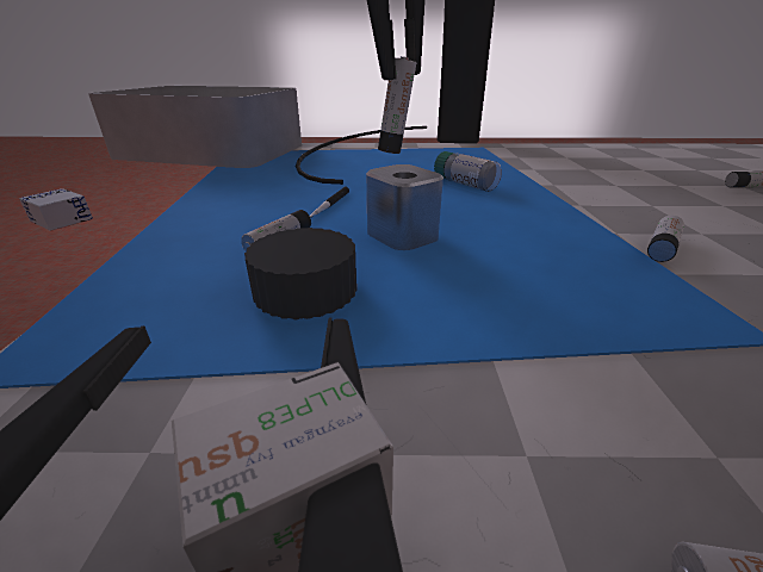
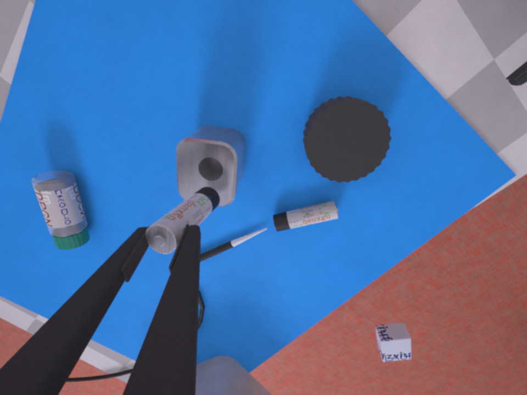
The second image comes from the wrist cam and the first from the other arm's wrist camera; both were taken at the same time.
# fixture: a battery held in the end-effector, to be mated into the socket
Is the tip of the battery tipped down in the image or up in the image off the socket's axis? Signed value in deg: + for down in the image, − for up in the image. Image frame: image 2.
4
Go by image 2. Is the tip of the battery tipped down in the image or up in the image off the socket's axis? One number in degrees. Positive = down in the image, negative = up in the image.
4
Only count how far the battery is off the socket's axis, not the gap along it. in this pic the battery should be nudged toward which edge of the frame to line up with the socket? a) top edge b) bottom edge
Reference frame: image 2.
a
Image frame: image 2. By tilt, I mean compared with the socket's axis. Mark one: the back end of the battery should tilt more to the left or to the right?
right
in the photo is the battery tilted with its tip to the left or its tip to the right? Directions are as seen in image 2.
right
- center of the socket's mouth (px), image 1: [404, 175]
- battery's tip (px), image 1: [389, 151]
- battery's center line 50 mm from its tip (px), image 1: [404, 59]
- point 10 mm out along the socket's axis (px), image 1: [405, 158]
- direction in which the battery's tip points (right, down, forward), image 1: [-0.16, 0.87, 0.46]
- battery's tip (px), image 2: [208, 197]
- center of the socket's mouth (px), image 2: [210, 169]
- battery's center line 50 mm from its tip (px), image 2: [160, 239]
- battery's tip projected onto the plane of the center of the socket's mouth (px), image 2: [213, 189]
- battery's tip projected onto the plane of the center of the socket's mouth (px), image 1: [388, 171]
